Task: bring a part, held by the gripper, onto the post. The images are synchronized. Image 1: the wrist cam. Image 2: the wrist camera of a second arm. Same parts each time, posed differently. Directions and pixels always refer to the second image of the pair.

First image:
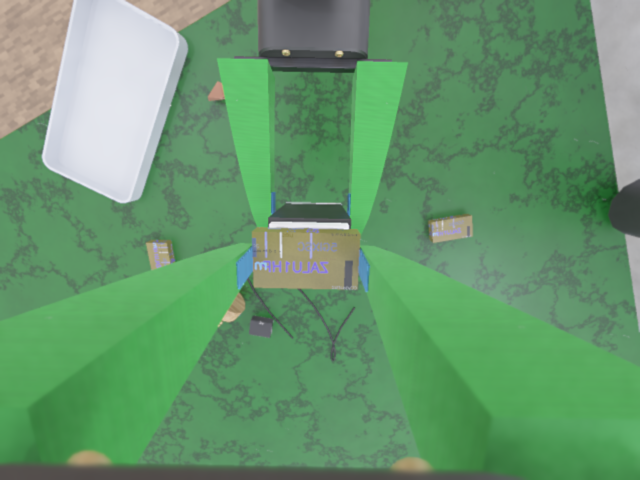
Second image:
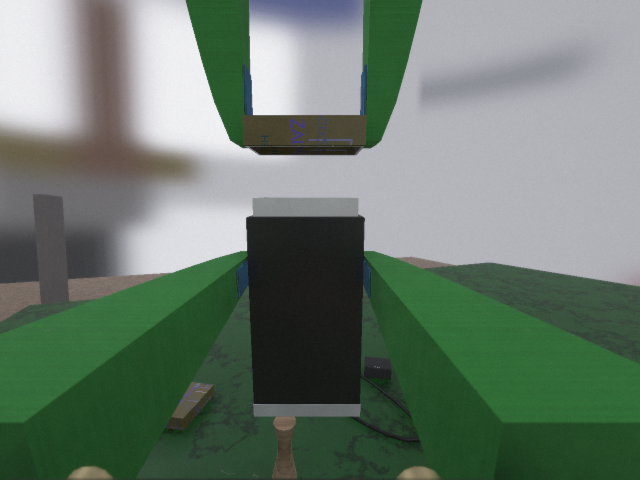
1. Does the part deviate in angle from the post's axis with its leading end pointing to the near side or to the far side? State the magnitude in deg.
0 deg

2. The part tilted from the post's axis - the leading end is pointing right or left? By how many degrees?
0 deg

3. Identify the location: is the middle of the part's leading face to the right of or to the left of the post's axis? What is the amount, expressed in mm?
0 mm

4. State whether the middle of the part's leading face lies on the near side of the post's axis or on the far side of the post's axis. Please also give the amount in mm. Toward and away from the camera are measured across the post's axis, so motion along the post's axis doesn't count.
0 mm
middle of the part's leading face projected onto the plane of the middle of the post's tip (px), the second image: x=306, y=197
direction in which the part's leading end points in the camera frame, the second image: [0.00, 0.99, 0.16]

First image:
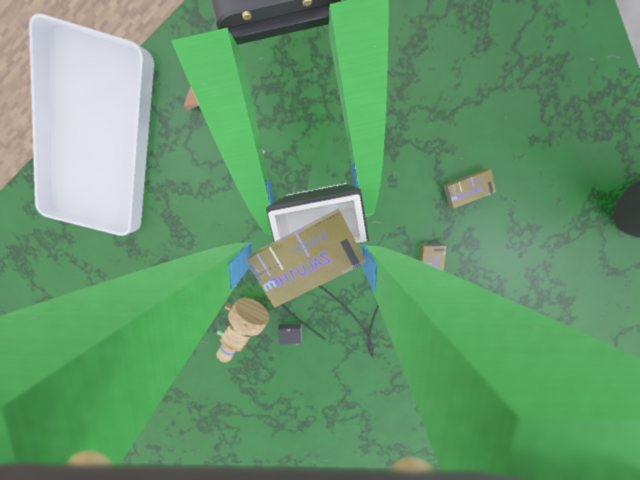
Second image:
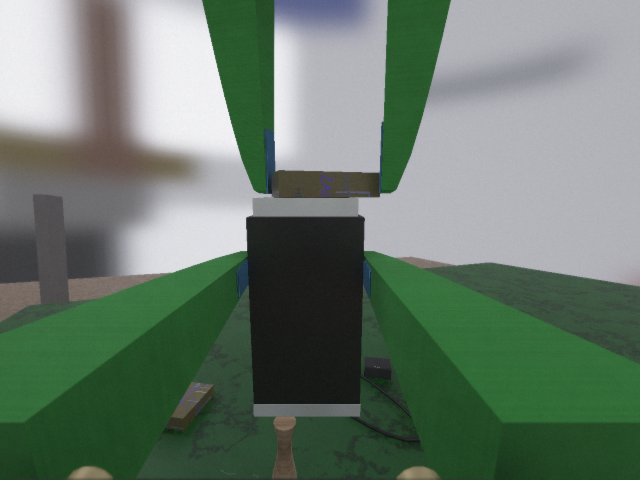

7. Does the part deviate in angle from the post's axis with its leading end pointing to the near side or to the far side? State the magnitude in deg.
0 deg

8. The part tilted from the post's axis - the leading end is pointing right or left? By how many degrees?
0 deg

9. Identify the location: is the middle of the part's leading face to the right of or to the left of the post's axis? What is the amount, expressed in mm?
right, 9 mm

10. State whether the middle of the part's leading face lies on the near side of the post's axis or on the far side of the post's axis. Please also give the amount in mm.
far side, 14 mm
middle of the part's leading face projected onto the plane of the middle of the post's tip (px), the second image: x=323, y=197
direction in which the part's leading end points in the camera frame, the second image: [0.00, 0.99, 0.16]

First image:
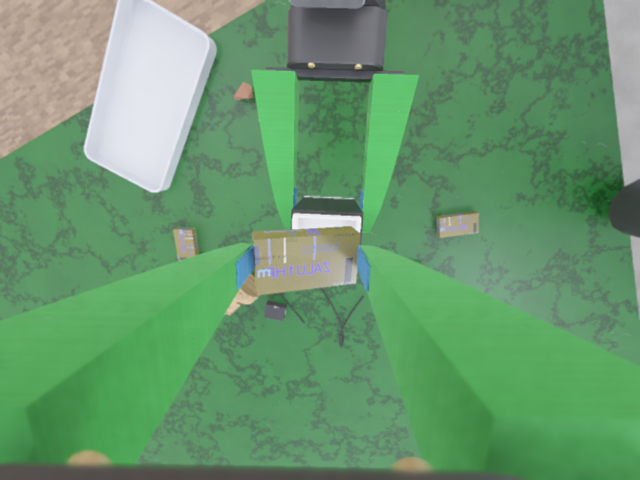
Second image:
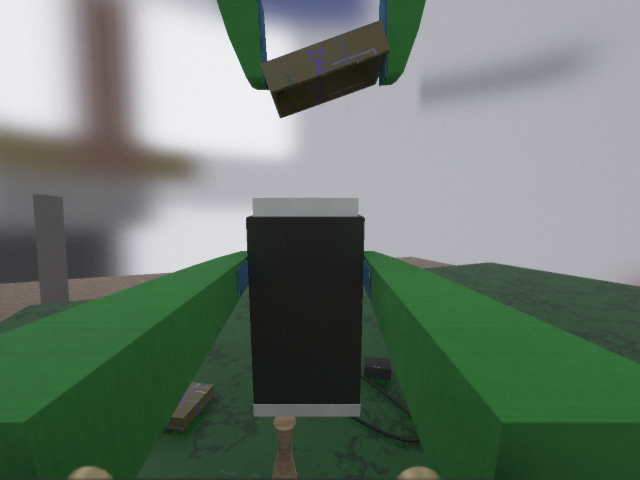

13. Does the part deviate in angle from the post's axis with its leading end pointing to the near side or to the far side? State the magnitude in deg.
near side, 5 deg

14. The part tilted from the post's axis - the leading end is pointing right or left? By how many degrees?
right, 19 deg

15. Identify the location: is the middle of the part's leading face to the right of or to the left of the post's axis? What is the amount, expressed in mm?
right, 11 mm

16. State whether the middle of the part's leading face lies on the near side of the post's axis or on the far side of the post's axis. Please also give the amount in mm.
0 mm
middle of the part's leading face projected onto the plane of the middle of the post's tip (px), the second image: x=328, y=197
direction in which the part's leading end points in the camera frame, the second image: [0.33, 0.94, 0.06]

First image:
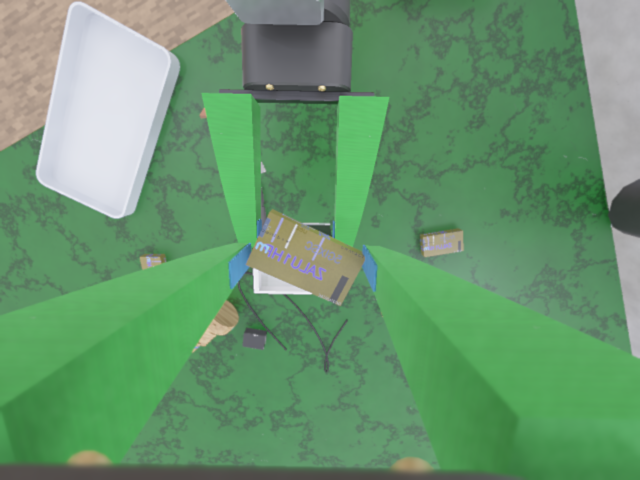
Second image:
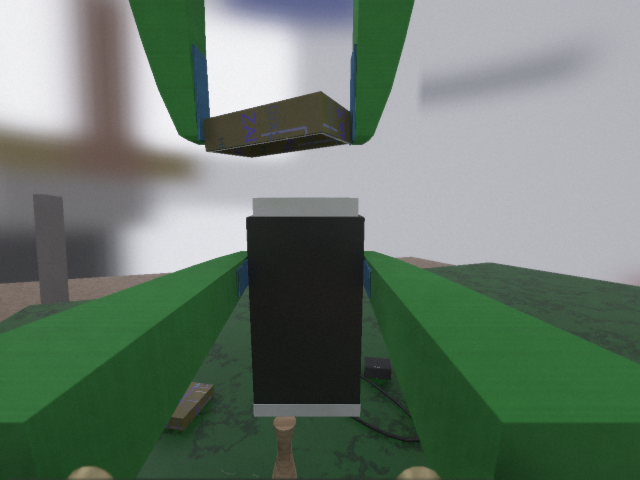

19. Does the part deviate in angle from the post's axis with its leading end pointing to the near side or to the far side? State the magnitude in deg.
0 deg

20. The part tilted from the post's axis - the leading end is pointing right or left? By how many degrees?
right, 4 deg

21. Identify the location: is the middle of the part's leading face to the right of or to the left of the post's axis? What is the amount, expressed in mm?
left, 12 mm

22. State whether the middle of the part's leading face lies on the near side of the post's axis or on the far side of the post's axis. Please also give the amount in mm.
near side, 20 mm
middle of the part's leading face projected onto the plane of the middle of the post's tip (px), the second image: x=280, y=198
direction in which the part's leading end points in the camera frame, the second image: [0.06, 0.98, 0.17]

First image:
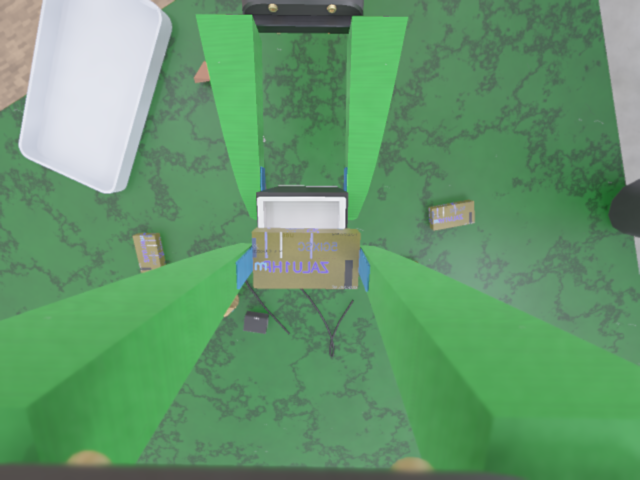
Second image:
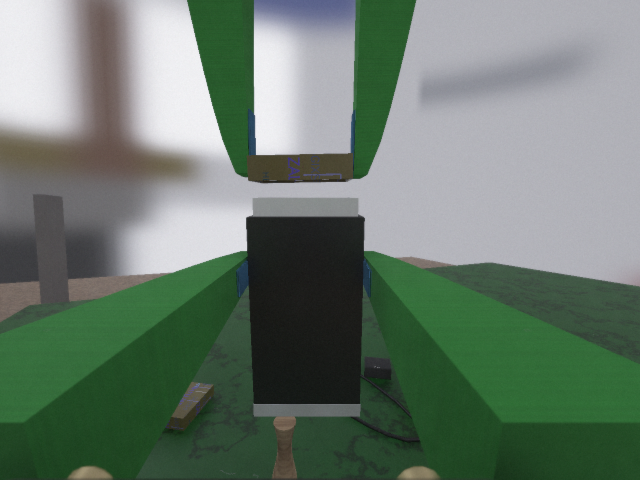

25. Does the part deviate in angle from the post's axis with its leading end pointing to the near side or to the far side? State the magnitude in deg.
0 deg

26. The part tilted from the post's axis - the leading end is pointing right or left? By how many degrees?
right, 1 deg

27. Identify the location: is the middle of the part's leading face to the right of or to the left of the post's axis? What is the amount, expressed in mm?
left, 2 mm

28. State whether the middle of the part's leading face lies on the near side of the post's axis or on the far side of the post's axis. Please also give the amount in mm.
far side, 18 mm
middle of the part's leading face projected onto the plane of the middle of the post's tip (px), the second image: x=302, y=197
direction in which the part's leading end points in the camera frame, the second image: [0.02, 0.99, 0.16]
